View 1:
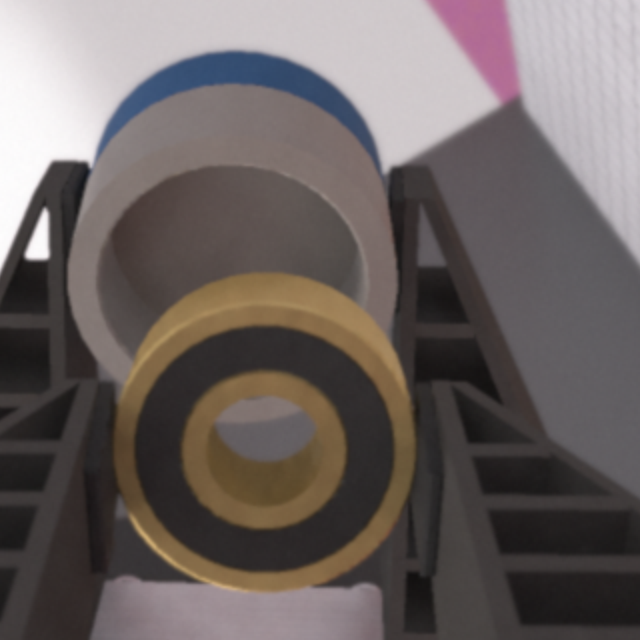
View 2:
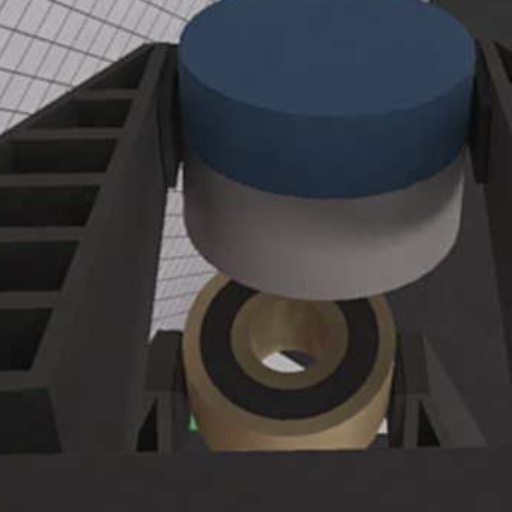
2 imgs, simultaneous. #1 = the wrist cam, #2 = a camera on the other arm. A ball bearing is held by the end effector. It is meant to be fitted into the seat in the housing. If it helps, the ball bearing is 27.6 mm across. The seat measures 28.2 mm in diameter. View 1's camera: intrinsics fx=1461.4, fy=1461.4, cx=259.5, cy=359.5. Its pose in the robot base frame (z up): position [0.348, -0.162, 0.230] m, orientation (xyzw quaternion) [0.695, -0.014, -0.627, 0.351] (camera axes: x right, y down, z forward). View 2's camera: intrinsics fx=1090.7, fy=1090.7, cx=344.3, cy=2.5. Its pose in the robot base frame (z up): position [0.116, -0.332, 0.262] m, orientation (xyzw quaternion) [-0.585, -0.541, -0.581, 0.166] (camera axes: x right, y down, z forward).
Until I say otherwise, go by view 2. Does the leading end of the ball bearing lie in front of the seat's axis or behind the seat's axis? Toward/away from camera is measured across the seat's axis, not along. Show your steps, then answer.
View 2: leading end at (289, 334), seat at (321, 209)
View 1: leading end at (266, 410), seat at (232, 287)
Let g be the gap along the axis, d the offset away from view 2's camera, and s the offset to the right in view 2
s ≈ -3.7 mm
In view 2 it looks 16.2 mm out along the axis: 0.82 g - 0.58 d - 0.01 s = 16.2
In view 1 it looks 11.8 mm out along the axis: 0.49 g - 0.87 d + 0.05 s = 11.8
Solving: g = 16.6 mm, d = -4.4 mm
So: in front
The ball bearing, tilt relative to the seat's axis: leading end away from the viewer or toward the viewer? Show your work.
Leading end at (289, 334)
10 mm back along its center line: (289, 374)
If it were straight, that would be at (288, 393)
The difference has a component of 16.2 px away from the viewer
At about 5.45 px/mm, that's 16.2 / 5.45 = 3.0 mm
Its tail end leans asin(3.0 / 10) = 17° that way, so its leading end points toward the viewer
So: toward
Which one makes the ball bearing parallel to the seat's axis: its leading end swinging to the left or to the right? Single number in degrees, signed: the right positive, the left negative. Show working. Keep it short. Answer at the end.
Leading end at (289, 334)
10 mm back along its center line: (289, 374)
If it were straight, that would be at (288, 393)
The difference has a component of 0.5 px to the right
At about 7.42 px/mm, that's 0.5 / 7.42 = 0.1 mm
Its tail end leans asin(0.1 / 10) = 1° that way, so its leading end points to the left
So: 1
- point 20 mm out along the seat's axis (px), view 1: (227, 392)
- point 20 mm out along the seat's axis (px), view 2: (317, 332)
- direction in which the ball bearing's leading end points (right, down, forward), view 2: [0.03, -0.74, -0.67]
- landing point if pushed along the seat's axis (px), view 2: (291, 228)
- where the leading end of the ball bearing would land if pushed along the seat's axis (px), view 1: (267, 322)
